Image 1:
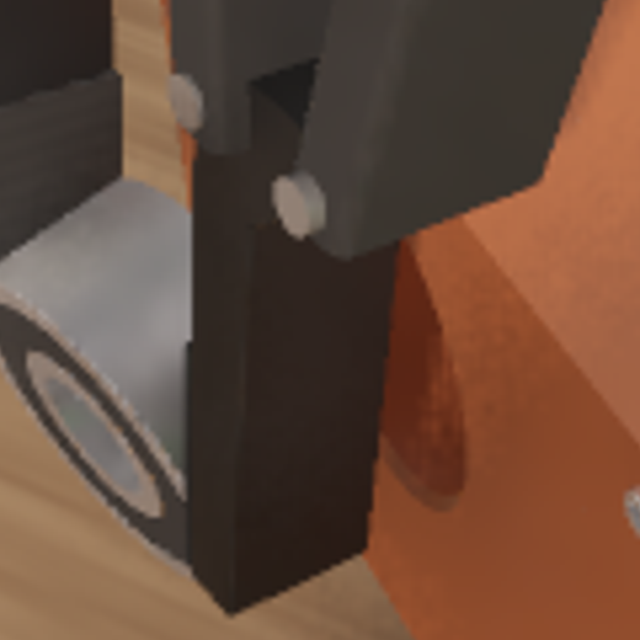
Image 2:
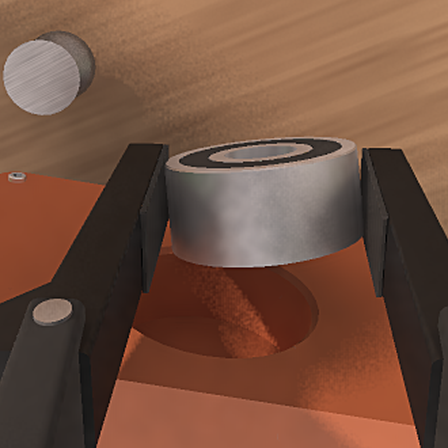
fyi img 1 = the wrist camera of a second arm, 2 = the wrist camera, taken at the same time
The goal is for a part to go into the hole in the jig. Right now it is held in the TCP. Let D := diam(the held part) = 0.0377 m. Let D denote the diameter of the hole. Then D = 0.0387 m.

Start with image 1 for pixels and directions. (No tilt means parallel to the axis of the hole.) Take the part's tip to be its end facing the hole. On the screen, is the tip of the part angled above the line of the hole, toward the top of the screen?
Yes
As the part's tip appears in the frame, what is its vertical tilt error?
Tip tilted up
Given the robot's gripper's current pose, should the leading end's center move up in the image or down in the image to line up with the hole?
down
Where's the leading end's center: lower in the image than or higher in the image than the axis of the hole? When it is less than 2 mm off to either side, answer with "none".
higher
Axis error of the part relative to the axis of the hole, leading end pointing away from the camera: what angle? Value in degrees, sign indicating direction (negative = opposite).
4
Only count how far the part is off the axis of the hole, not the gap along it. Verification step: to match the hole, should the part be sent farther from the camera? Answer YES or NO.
NO
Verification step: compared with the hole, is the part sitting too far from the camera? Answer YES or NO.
YES
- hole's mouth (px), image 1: [372, 319]
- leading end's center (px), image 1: [228, 332]
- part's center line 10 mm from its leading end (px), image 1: [148, 393]
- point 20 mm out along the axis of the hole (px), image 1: [181, 391]
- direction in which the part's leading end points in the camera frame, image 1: [0.67, -0.55, 0.50]
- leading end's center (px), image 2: [268, 236]
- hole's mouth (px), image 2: [214, 293]
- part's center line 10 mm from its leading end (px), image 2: [263, 185]
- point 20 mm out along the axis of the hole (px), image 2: [231, 197]
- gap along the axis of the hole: 12 mm
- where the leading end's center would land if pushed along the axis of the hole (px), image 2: [258, 292]
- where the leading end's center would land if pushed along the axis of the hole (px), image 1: [338, 291]
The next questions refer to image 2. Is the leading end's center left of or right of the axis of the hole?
right
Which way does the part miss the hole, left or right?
right
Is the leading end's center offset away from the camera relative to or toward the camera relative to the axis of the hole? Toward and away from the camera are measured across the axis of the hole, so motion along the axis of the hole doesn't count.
away
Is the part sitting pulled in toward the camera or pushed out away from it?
Pushed out away from the camera, 4 mm.
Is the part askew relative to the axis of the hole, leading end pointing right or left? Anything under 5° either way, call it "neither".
right
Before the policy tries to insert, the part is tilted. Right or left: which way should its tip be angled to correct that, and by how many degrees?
Left, 15 degrees
